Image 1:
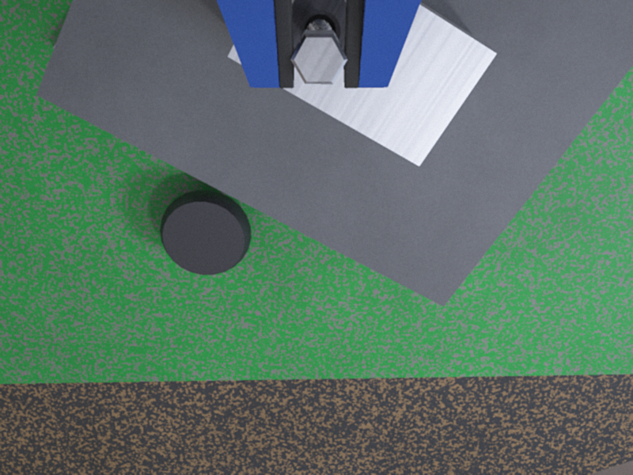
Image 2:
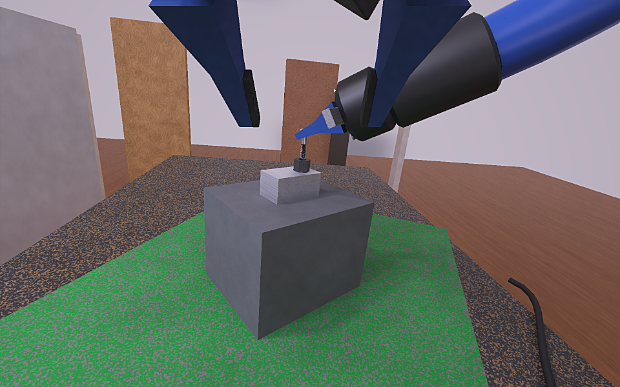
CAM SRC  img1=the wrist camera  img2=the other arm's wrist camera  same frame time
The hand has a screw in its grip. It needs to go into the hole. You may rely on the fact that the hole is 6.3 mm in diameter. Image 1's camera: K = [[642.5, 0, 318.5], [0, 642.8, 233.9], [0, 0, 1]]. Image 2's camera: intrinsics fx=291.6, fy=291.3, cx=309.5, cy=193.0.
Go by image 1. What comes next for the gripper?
It's lined up and straight, so push it straight in.
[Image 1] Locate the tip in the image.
(319,32)
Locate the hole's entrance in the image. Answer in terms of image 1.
(320,31)
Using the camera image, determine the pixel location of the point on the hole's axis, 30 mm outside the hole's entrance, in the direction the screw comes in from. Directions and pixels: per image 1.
(319,61)
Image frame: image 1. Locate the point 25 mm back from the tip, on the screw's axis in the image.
(319,56)
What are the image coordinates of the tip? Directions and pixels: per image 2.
(302,157)
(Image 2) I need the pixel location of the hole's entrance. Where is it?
(302,159)
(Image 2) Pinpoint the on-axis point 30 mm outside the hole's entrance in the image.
(304,128)
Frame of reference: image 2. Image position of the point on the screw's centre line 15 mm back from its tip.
(303,142)
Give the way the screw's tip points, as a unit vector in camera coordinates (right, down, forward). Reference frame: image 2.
[-0.09, 0.94, 0.34]
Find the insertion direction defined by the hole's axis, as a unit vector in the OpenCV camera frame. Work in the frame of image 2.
[-0.09, 0.94, 0.33]
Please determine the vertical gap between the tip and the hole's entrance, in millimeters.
1.4 mm
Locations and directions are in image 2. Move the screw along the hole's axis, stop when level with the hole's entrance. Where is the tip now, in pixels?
(302,159)
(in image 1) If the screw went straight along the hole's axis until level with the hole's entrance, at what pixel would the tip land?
(319,31)
